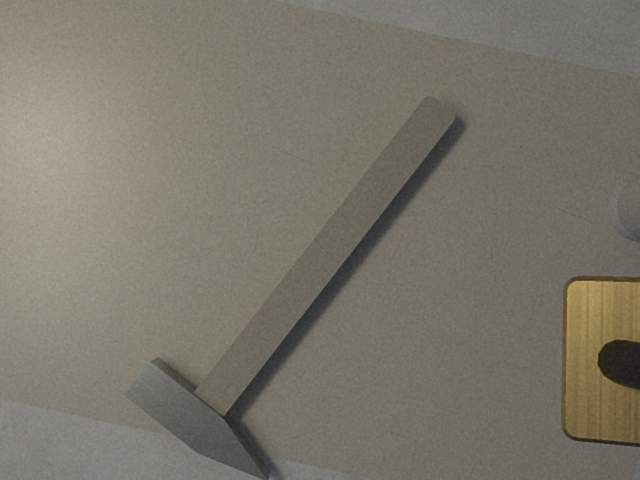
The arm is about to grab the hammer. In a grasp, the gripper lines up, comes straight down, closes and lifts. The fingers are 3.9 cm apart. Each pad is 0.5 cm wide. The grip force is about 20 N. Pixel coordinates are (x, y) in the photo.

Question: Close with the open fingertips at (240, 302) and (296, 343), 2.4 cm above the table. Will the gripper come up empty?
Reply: Yes
